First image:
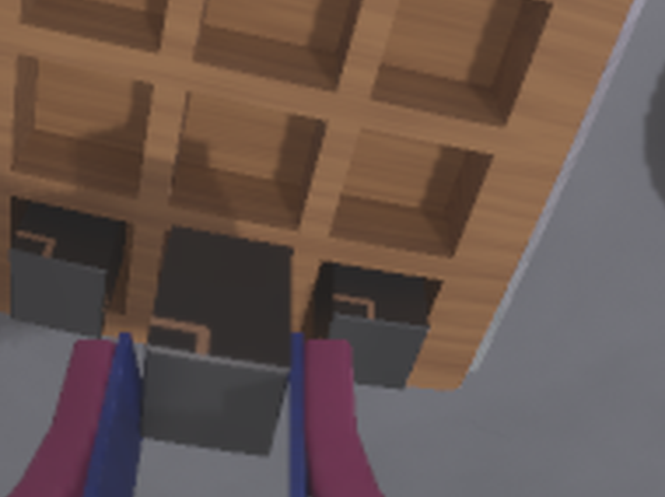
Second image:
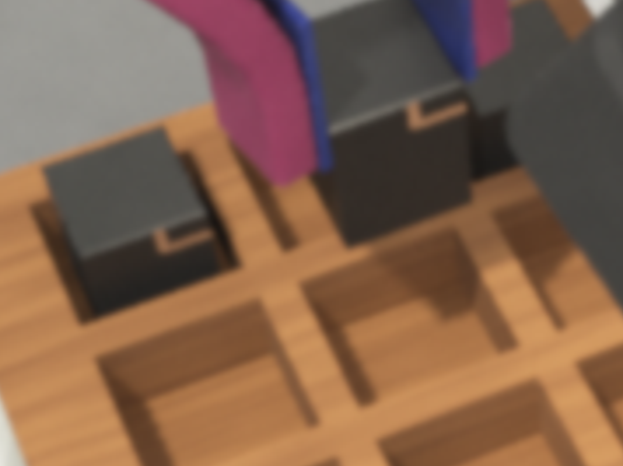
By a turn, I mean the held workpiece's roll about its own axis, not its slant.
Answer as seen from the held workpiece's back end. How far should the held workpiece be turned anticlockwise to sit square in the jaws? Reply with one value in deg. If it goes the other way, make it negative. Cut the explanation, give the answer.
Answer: 14
